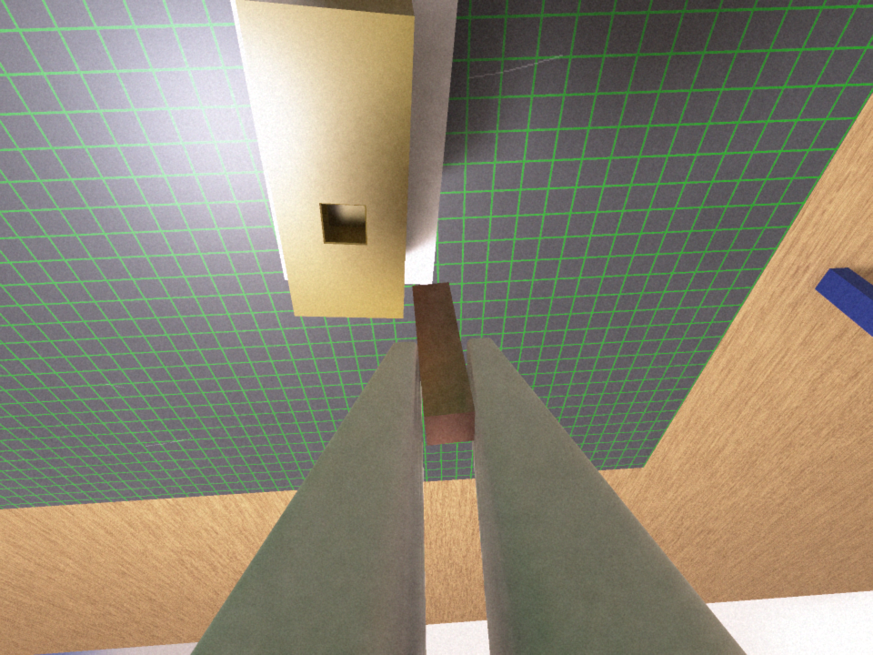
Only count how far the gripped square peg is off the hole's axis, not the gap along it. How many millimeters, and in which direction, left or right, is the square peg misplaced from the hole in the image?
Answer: 19.0 mm, right

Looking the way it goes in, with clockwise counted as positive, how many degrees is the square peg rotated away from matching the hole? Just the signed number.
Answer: -7

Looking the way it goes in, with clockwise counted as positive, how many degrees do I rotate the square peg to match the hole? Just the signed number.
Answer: +7

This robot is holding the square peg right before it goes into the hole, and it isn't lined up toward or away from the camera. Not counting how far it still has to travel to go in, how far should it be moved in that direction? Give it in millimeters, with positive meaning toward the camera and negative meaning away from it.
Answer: +13.0 mm

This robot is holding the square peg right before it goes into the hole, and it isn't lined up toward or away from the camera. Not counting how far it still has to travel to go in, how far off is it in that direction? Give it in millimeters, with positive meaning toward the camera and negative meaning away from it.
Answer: -13.0 mm

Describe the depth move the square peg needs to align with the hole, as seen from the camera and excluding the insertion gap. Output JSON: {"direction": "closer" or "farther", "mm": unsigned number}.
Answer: {"direction": "closer", "mm": 13.0}

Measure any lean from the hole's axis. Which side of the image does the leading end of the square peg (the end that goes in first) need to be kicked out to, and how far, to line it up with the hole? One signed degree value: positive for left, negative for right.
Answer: -2°

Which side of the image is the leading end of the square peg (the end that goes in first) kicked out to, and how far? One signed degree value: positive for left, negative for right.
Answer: 2°
